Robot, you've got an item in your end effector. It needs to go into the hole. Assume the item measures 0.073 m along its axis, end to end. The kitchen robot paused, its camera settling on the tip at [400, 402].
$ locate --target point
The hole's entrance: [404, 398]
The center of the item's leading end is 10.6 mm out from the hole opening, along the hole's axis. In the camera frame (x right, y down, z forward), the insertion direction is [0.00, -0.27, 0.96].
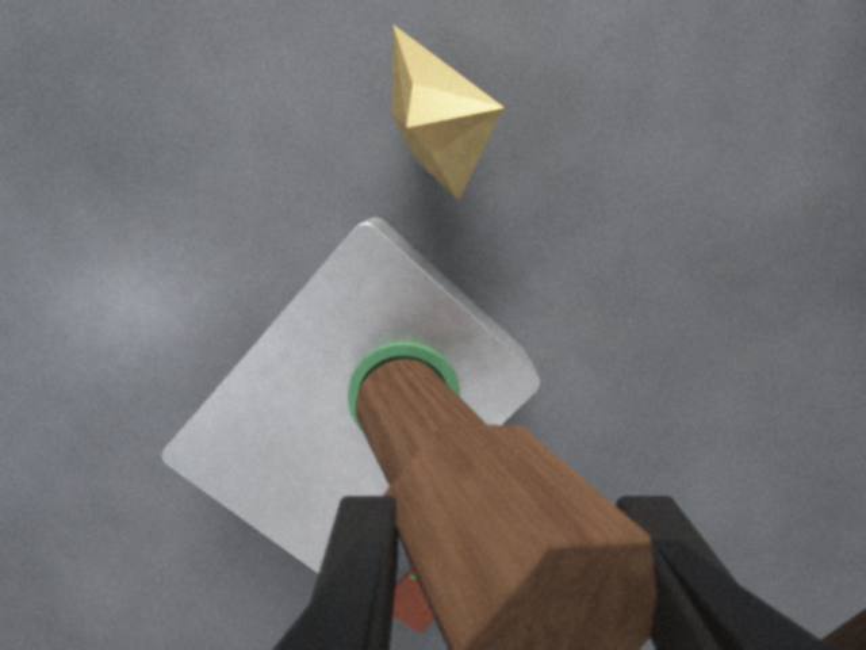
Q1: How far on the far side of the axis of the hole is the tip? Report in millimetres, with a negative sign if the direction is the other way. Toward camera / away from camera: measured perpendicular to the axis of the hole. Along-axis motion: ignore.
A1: -3.6

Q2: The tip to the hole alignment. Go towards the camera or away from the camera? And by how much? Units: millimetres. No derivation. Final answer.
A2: 3.6 mm away

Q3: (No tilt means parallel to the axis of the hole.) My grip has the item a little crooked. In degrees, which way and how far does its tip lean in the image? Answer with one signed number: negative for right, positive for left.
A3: 20.7°

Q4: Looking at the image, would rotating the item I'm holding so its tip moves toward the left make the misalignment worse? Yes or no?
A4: Yes
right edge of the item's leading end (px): [442, 402]
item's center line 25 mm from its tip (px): [435, 450]
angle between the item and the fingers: 20.8 degrees
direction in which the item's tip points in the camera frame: [-0.36, -0.27, 0.90]
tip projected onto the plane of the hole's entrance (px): [402, 386]
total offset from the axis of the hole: 3.7 mm
